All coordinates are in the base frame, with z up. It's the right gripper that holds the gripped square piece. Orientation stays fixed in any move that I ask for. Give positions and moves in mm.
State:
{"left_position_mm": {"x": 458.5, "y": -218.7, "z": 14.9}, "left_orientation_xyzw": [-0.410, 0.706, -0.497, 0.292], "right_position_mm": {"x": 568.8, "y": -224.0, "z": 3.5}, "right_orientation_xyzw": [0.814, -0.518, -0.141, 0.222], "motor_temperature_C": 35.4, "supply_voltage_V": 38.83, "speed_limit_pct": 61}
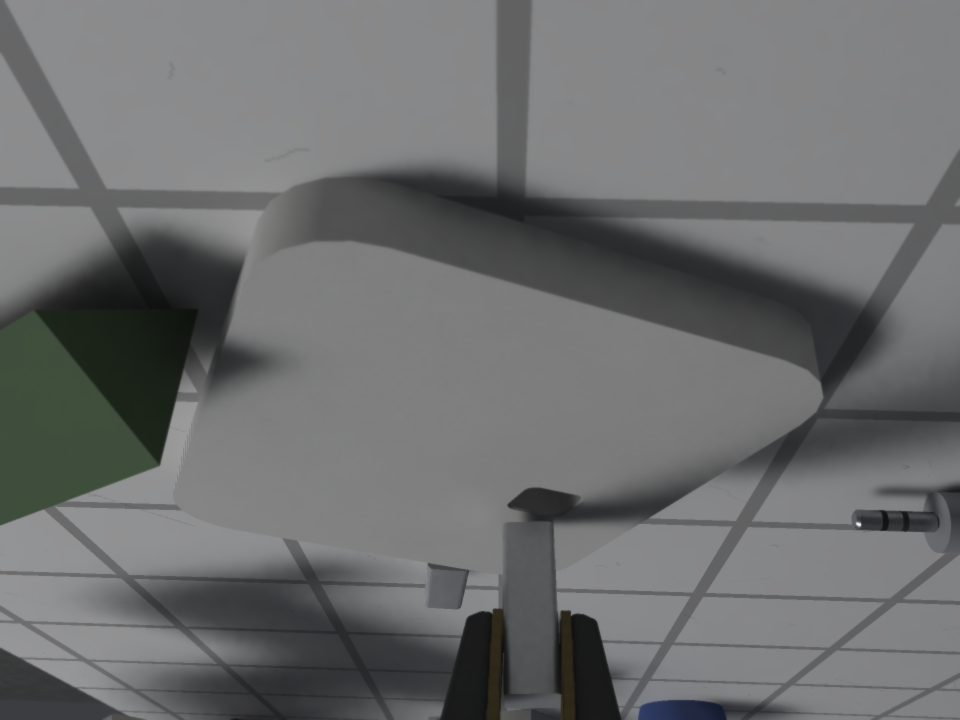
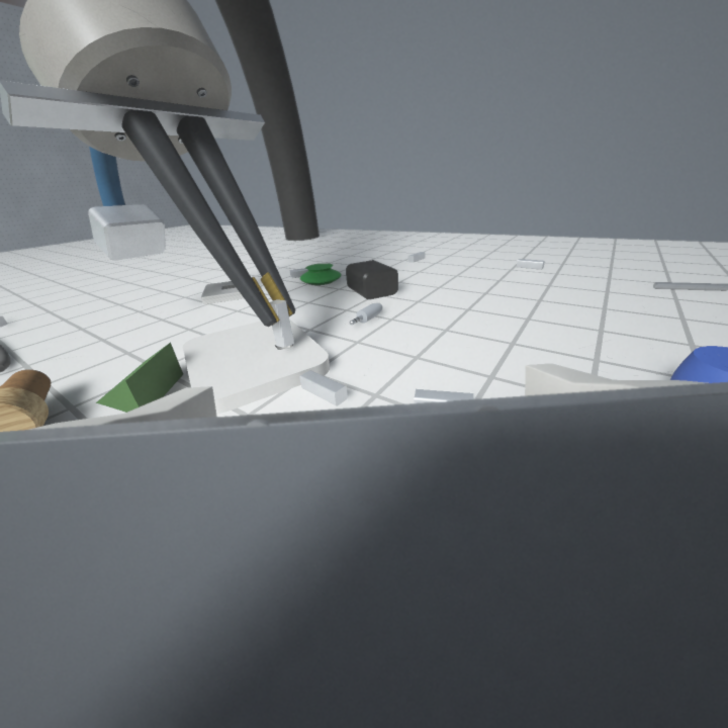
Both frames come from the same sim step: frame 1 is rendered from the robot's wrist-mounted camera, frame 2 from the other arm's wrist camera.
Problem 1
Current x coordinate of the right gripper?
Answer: 568.8
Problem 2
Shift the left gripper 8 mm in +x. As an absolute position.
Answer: {"x": 466.5, "y": -218.7, "z": 14.9}
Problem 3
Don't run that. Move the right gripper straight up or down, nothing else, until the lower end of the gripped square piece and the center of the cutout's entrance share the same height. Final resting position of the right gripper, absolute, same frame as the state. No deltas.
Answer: {"x": 568.8, "y": -224.0, "z": 0.3}
